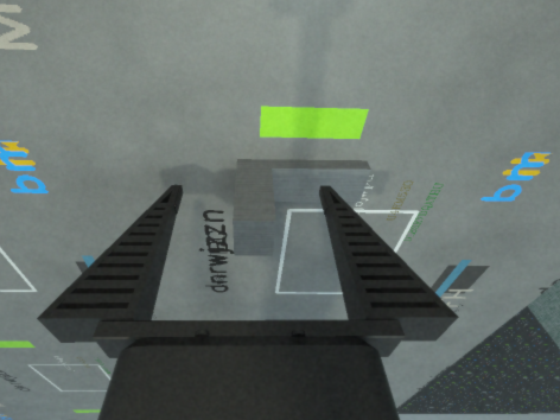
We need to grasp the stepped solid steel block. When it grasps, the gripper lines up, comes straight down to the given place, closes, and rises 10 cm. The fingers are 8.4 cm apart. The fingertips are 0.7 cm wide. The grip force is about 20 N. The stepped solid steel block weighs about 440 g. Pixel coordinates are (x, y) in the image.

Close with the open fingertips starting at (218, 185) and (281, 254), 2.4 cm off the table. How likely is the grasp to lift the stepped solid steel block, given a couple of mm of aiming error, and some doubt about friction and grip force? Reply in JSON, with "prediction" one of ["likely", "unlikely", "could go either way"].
{"prediction": "unlikely"}
